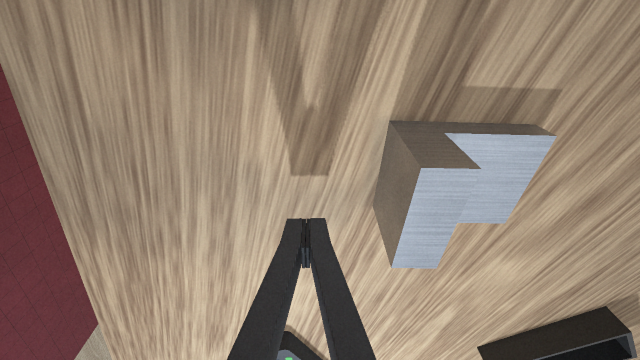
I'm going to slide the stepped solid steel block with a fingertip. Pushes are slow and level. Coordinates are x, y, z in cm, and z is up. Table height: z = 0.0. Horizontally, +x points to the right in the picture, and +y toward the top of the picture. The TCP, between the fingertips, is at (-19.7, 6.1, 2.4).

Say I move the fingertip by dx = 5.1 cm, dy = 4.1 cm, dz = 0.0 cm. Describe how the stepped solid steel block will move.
It slides, and turns clockwise by about 20° (seen from above).

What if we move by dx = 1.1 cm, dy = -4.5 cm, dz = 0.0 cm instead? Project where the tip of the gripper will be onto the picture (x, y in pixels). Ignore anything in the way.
(325, 278)

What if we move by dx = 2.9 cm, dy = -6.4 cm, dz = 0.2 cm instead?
(350, 298)
